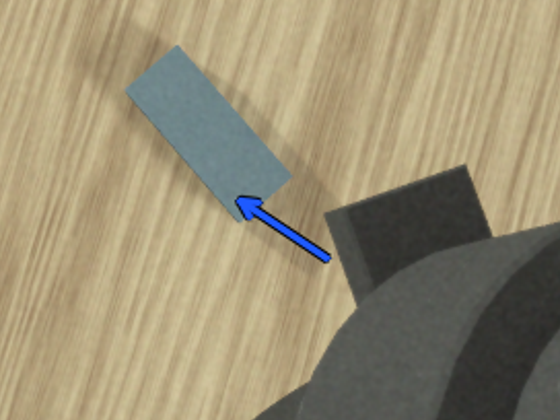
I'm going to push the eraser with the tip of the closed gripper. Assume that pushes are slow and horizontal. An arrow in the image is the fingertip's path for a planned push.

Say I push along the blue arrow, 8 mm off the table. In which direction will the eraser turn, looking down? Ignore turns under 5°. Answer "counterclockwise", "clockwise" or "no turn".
clockwise
